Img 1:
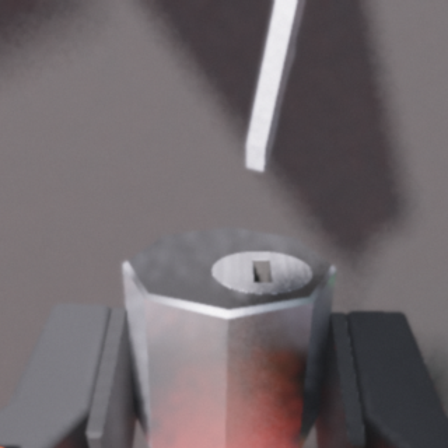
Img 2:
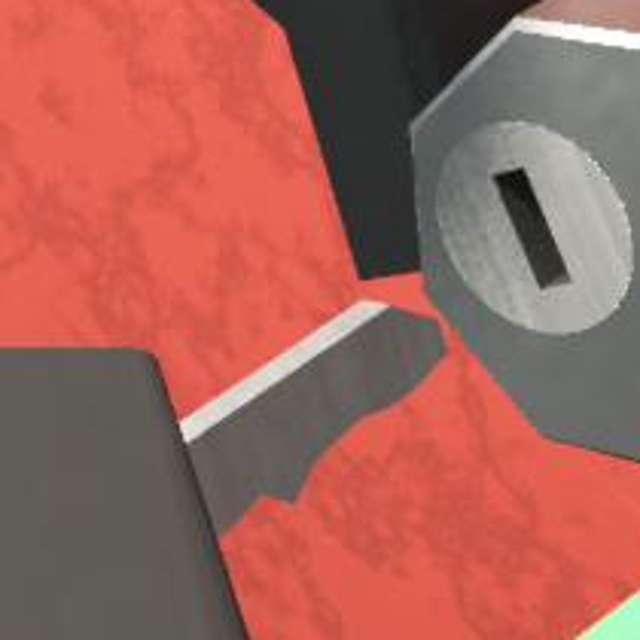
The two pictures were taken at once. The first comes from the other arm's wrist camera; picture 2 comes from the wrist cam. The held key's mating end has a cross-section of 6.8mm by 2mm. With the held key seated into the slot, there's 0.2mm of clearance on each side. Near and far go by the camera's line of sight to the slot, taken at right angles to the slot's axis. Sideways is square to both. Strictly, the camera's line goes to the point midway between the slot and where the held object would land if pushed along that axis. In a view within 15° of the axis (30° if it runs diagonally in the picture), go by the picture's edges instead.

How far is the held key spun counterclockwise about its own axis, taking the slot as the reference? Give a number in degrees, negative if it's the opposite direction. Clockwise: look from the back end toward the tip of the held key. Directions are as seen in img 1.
-15

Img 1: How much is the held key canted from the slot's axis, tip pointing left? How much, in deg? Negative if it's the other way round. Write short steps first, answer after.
Tip at (256, 167)
10 mm back along its center line: (275, 78)
If it were straight, that would be at (260, 77)
The difference has a component of 15.0 px right
At about 8.98 px/mm, that's 15.0 / 8.98 = 1.7 mm
Its back end leans asin(1.7 / 10) = 10° that way, so its tip points left
So: 10

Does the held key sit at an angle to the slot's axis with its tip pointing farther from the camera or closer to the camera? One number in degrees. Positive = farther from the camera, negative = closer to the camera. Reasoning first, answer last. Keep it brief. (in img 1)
If it were straight, the held key would be seen about 75° from end-on
It's seen about 78° from end-on
Its back end leans 78 - 75 = 3° farther from the camera, so its tip points closer to the camera
So: -3

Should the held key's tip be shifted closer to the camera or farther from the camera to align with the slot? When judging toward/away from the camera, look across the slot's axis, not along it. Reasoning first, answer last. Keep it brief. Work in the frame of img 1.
Img 1: tip at (256, 167), slot at (262, 271)
Img 2: tip at (429, 333), slot at (532, 228)
Let g be the gap along the axis, d the offset away from img 1's camera, and s the offset to the right in img 1
s ≈ -1.3 mm
In img 1 it looks 12.3 mm out along the axis: 0.91 g + 0.41 d = 12.3
In img 2 it looks 1.5 mm across the axis (down is positive): 0.95 d - 0.32 s = 1.5
Solving: g = 13.0 mm, d = 1.1 mm
So: closer
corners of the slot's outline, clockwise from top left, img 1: (252, 260), (269, 260), (272, 283), (253, 283)
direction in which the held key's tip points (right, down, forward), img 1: [-0.18, 0.87, 0.46]
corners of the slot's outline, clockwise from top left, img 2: (491, 175), (524, 166), (573, 282), (540, 289)
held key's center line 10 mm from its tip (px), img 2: (301, 422)
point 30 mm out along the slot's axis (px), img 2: (209, 449)
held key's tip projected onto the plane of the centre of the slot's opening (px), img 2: (557, 244)
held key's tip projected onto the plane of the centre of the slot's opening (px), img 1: (252, 267)
